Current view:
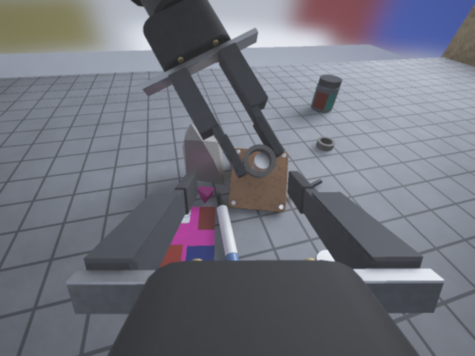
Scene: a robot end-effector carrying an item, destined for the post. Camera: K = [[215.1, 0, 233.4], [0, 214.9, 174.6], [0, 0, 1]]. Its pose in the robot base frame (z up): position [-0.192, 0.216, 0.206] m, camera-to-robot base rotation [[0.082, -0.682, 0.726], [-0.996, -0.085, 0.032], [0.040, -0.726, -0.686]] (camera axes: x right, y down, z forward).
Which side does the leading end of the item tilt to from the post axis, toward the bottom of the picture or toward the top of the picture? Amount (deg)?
0 degrees
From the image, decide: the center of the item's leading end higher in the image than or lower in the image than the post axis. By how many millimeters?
lower, 3.0 mm
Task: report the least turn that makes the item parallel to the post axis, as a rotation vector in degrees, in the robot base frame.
[-2, 0, -1]
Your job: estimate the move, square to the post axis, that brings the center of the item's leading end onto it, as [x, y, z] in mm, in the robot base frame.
[2.7, -4.4, 2.1]
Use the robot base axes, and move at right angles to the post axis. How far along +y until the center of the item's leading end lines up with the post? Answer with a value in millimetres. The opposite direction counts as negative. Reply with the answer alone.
-4.4
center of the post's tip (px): (262, 160)
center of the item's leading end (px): (258, 162)
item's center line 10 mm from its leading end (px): (259, 160)
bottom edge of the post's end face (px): (263, 168)
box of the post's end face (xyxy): [254, 152, 271, 168]
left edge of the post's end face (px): (254, 160)
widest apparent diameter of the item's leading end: 31 px
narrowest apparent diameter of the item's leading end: 30 px
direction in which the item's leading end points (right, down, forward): [-0.02, 0.13, 0.99]
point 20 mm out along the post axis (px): (265, 155)
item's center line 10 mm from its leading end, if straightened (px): (259, 160)
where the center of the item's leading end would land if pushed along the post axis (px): (257, 163)
